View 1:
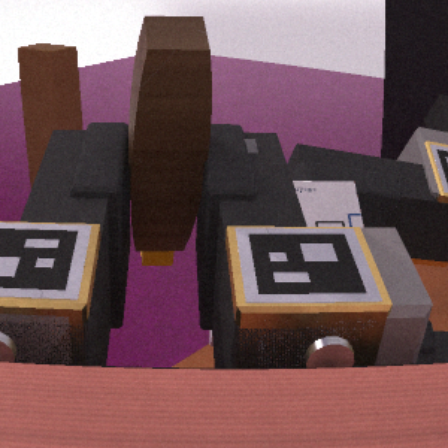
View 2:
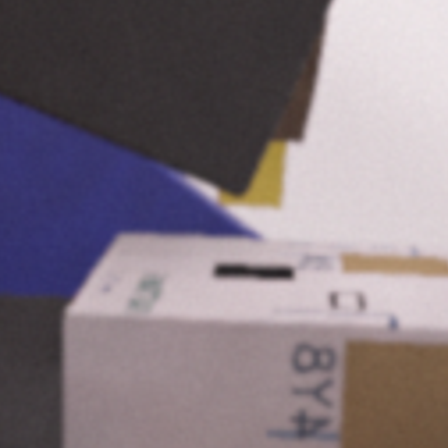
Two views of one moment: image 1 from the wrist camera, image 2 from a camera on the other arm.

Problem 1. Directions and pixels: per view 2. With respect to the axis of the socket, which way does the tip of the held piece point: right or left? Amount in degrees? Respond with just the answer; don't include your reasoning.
Left, 3°

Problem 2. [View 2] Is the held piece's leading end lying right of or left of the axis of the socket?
Left

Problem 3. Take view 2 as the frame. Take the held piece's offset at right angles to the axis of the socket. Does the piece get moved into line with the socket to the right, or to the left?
right

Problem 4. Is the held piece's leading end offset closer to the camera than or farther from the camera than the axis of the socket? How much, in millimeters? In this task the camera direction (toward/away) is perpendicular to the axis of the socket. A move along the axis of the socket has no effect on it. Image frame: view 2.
Farther, 25 mm

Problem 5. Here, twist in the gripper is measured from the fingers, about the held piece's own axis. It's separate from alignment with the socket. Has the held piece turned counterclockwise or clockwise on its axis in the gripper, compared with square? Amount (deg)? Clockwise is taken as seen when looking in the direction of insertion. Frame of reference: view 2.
Counterclockwise, 5°

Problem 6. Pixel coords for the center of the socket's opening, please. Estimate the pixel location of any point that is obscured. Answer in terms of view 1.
[289, 253]

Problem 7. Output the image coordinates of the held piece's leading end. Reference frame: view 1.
[156, 254]

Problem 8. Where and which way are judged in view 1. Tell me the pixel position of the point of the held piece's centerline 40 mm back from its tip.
[171, 86]

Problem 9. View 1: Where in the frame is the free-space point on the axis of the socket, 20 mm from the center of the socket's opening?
[307, 186]

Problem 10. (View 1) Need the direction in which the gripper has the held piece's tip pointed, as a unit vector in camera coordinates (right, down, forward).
[-0.03, 0.70, 0.71]

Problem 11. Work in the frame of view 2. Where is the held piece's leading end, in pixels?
[248, 201]

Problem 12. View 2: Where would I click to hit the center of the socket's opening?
[254, 271]

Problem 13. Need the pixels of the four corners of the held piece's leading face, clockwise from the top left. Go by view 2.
[216, 192], [278, 196], [282, 209], [217, 205]

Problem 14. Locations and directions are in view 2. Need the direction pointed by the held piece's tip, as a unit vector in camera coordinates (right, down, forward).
[-0.08, 0.95, 0.31]

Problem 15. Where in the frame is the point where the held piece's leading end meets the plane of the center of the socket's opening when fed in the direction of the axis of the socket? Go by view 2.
[248, 217]

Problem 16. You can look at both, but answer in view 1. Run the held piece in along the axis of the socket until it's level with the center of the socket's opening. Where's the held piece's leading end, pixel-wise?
[156, 258]
